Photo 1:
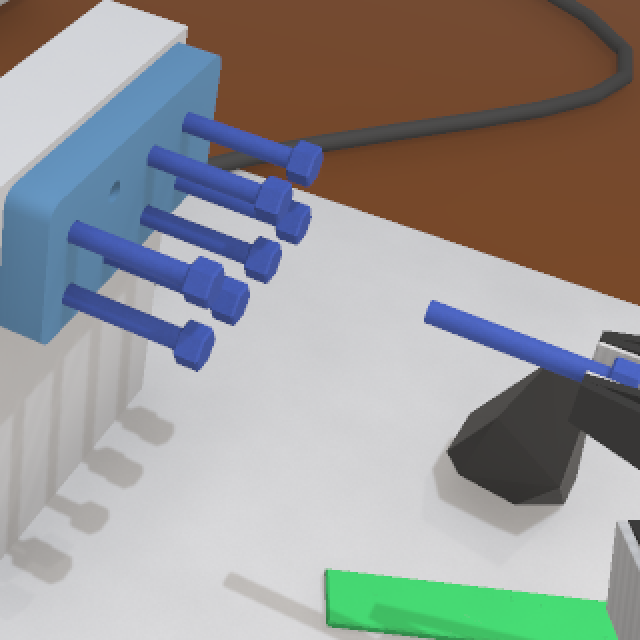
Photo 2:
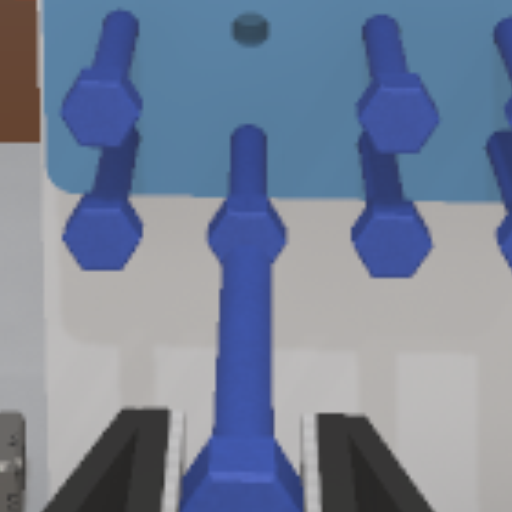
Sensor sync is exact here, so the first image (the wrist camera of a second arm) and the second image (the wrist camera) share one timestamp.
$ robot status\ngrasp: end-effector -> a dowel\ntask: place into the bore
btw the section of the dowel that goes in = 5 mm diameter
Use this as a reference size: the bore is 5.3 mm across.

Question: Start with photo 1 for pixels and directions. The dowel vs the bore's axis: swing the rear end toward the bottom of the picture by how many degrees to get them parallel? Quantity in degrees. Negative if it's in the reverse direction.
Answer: 0
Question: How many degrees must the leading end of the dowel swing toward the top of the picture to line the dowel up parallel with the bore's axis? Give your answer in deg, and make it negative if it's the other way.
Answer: 0
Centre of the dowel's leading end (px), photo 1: (428, 311)
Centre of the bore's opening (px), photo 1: (114, 192)
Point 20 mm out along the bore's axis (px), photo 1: (195, 222)
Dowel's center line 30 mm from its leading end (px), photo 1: (570, 365)
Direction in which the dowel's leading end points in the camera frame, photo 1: [-0.89, -0.33, 0.33]
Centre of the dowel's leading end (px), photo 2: (246, 267)
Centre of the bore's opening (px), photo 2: (250, 30)
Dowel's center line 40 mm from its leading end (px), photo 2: (241, 499)
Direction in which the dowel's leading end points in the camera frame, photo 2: [0.05, -0.32, 0.95]
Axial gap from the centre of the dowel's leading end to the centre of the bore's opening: 73.5 mm
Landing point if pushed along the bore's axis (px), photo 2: (250, 31)
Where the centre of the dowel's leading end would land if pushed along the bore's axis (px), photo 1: (114, 192)
